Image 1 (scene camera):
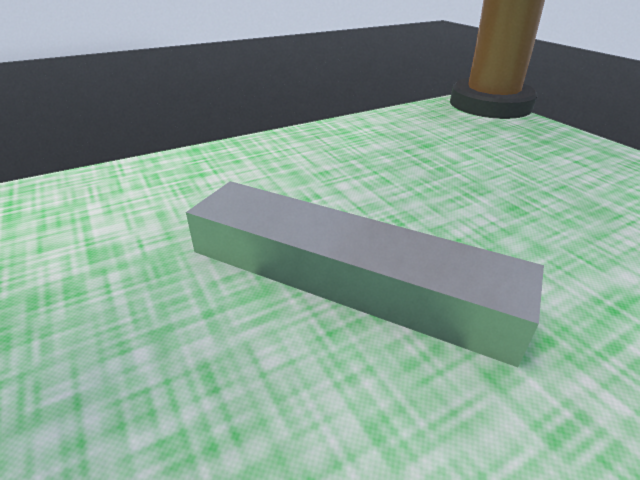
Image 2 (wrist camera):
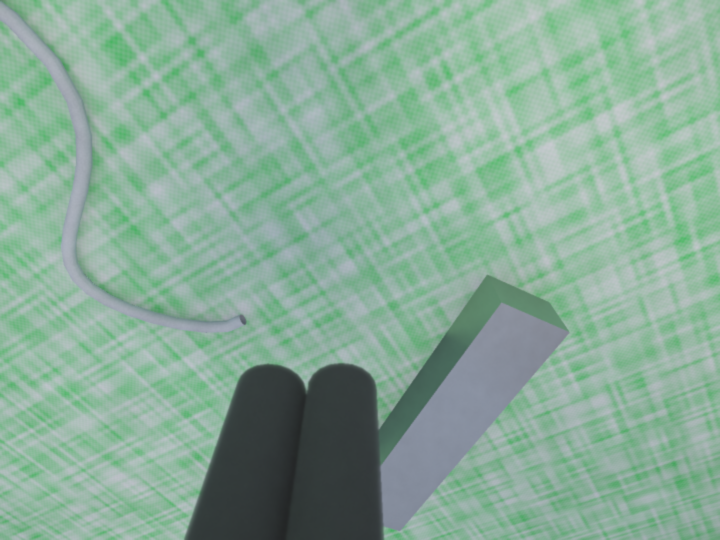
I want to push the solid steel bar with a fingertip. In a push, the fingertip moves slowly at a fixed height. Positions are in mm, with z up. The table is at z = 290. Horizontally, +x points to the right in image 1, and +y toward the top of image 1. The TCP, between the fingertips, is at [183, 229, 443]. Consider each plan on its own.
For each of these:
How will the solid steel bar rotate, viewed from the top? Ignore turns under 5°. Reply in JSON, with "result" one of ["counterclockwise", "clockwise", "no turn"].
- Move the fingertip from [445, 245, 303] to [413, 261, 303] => {"result": "no turn"}
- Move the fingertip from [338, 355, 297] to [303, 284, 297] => {"result": "counterclockwise"}
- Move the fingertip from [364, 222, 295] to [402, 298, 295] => {"result": "counterclockwise"}
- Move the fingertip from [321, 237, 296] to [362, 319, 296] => {"result": "counterclockwise"}
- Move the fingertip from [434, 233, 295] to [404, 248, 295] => {"result": "no turn"}
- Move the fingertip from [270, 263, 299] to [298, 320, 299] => {"result": "clockwise"}
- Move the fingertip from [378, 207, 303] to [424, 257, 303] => {"result": "counterclockwise"}
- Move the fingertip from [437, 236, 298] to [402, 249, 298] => {"result": "no turn"}
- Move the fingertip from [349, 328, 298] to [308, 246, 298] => {"result": "counterclockwise"}
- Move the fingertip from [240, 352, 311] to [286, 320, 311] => {"result": "no turn"}
